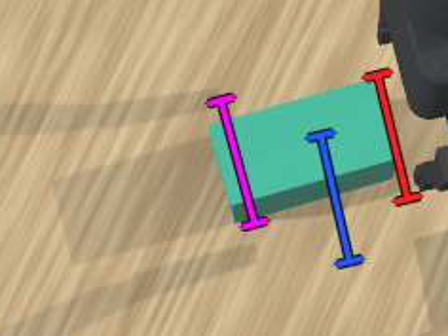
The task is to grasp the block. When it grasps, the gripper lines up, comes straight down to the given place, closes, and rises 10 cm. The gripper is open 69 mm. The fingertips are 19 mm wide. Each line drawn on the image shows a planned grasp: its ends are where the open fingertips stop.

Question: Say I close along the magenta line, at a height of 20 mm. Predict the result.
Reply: It's held firmly, and lifts cleanly.
